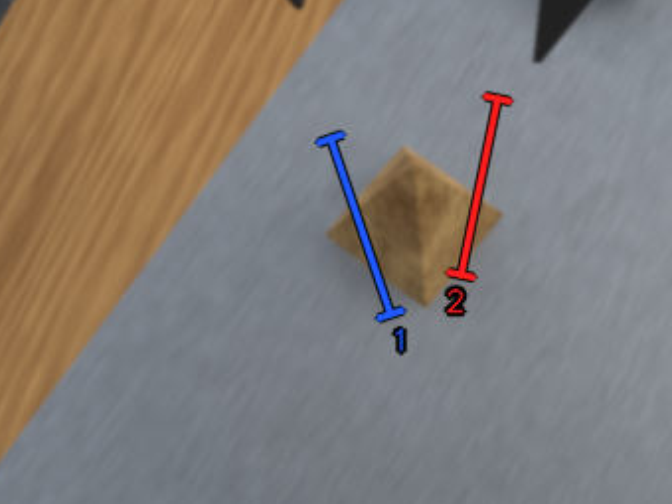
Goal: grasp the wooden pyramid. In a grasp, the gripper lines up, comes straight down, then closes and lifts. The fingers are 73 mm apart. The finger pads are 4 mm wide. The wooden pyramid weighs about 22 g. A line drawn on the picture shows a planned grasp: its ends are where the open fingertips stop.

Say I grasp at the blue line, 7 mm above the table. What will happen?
It slips out of the fingers as they lift.
